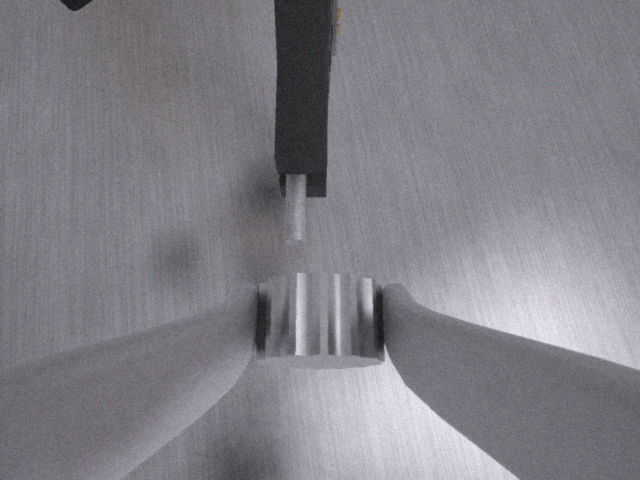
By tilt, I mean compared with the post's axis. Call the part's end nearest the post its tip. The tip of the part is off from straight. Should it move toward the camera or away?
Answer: toward
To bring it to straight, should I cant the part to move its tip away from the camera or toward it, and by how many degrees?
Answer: Tip toward the camera, 2°
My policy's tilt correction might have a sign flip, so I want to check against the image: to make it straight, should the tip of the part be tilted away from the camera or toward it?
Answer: The tip should be tilted toward the camera.
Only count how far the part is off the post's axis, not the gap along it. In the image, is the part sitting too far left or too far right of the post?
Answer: Right
